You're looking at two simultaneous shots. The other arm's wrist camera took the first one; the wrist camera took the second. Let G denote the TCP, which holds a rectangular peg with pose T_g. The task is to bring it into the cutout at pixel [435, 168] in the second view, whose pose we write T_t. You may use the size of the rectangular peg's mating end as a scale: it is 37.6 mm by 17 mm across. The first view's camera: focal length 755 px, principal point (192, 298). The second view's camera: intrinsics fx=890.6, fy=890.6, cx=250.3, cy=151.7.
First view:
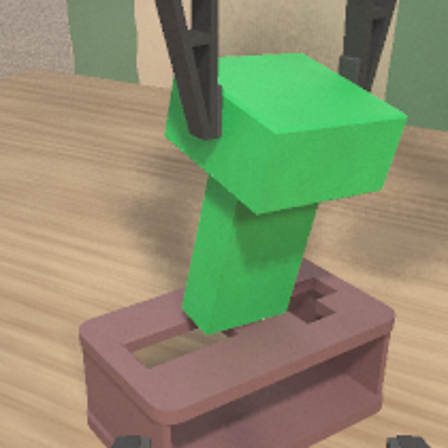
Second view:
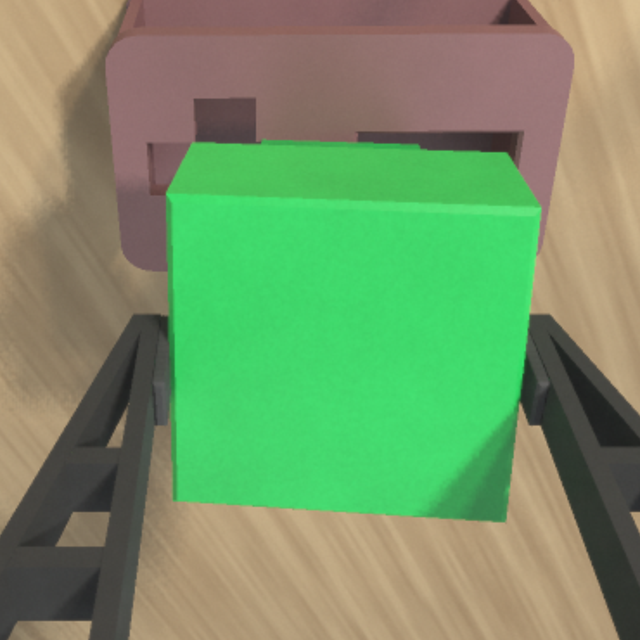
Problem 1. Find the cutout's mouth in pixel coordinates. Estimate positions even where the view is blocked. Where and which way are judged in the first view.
(181, 337)
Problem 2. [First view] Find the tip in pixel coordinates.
(234, 310)
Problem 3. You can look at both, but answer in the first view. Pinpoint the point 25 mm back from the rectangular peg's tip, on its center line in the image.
(248, 256)
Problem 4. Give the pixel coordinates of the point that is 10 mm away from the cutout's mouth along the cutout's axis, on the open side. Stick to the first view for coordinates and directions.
(181, 314)
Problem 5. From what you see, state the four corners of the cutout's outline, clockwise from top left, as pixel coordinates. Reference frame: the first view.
(122, 342), (210, 311), (239, 332), (148, 367)
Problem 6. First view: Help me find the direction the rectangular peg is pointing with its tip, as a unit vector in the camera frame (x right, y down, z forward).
[-0.17, 0.79, 0.59]
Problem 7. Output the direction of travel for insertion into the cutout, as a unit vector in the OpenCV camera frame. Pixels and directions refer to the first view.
[0.01, 0.86, 0.50]
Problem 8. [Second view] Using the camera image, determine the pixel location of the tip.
(338, 175)
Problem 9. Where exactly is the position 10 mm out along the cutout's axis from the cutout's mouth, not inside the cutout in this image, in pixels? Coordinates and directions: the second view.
(443, 188)
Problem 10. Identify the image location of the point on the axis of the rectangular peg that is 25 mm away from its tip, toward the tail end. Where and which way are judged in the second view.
(339, 212)
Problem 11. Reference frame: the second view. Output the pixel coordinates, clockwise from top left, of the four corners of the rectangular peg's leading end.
(262, 139), (418, 144), (414, 211), (261, 205)
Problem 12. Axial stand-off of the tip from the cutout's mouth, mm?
3.3 mm
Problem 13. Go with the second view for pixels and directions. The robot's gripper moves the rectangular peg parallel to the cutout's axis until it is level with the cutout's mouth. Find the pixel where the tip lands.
(337, 168)
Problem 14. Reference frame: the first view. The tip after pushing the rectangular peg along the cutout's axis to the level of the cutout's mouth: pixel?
(234, 317)
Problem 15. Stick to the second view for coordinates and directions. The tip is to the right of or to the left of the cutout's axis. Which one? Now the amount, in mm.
23.2 mm left
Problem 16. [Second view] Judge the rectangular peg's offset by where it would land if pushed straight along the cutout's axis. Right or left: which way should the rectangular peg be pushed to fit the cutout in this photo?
It should be pushed to the right.
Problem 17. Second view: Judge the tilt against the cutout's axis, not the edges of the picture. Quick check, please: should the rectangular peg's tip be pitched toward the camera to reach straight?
Yes
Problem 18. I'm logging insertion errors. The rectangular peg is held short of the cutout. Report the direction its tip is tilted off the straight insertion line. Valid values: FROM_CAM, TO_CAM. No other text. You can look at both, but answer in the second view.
FROM_CAM
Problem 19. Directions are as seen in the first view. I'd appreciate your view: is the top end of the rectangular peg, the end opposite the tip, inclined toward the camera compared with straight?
Yes
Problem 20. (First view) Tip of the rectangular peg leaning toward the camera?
No
